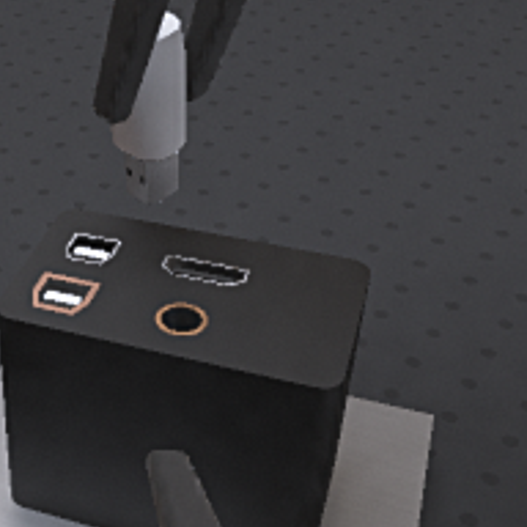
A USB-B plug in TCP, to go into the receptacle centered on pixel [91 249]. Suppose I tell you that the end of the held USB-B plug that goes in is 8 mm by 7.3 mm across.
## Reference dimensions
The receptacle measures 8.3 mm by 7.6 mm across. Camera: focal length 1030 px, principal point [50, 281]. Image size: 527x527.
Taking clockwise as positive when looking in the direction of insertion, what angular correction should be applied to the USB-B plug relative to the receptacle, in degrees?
-28.2°

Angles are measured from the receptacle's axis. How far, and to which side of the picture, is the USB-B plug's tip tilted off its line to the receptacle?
3.0° to the right

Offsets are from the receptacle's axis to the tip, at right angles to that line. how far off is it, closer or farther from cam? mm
farther, 14.2 mm

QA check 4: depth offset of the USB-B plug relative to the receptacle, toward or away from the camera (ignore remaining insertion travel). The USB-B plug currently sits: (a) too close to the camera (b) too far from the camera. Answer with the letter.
b

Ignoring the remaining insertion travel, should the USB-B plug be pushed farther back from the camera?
No.

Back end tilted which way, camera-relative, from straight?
Toward the camera.

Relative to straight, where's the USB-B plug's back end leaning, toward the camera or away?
It's leaning toward the camera.

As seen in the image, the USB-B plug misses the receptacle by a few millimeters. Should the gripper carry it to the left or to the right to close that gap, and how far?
To the left, 11.2 mm

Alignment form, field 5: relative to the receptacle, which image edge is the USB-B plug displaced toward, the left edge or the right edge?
Right edge
